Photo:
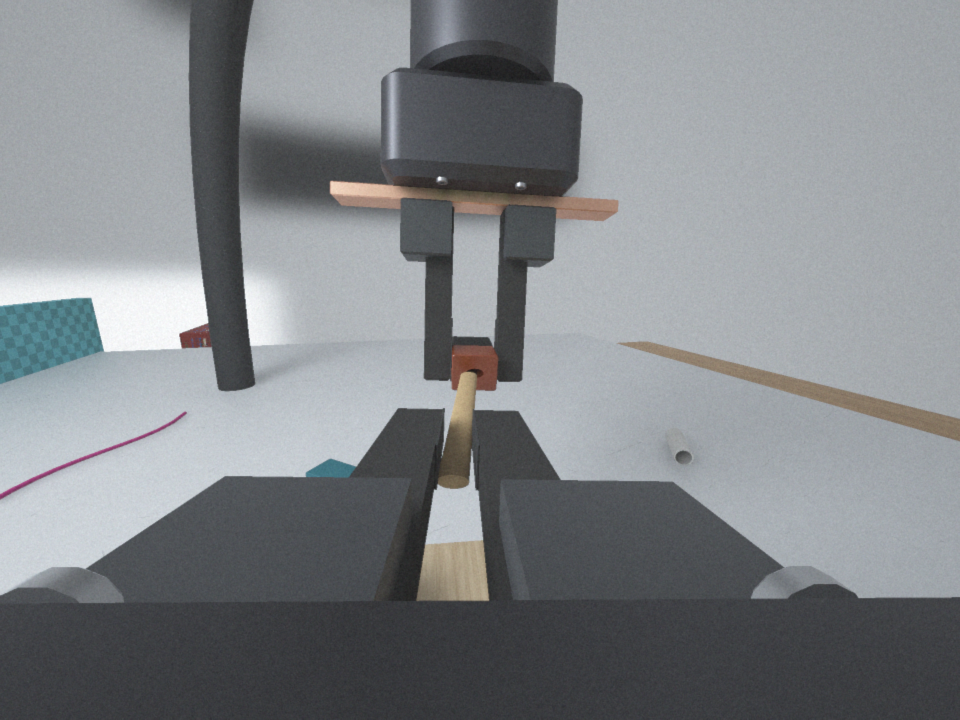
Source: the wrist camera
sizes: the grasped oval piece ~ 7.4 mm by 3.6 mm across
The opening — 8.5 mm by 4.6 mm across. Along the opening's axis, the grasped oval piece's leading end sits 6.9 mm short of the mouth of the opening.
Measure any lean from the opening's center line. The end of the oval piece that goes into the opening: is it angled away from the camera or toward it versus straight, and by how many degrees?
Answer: Away from the camera, 3°
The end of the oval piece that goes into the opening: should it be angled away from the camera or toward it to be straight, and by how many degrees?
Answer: Toward the camera, 3°
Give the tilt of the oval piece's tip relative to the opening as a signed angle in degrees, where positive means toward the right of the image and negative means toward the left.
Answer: +5°
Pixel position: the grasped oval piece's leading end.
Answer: [468, 375]
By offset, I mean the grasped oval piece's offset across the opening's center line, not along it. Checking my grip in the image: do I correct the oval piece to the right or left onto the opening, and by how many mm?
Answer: Right, 3 mm
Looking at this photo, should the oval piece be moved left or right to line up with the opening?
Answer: It should be moved right.
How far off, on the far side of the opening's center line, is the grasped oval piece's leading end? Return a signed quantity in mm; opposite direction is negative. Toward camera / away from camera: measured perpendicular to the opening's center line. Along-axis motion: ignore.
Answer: -2
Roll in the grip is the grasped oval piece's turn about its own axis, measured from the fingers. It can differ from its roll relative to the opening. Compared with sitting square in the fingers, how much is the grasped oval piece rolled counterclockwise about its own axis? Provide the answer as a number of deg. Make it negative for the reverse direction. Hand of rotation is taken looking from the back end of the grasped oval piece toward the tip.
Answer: 0
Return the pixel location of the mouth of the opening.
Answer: [474, 373]
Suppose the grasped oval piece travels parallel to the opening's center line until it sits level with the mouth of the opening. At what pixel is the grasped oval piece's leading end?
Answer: [468, 370]
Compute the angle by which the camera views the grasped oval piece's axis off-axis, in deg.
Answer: 17°
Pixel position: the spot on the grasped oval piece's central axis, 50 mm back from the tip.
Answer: [462, 421]
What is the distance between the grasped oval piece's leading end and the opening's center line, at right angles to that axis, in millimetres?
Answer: 3 mm
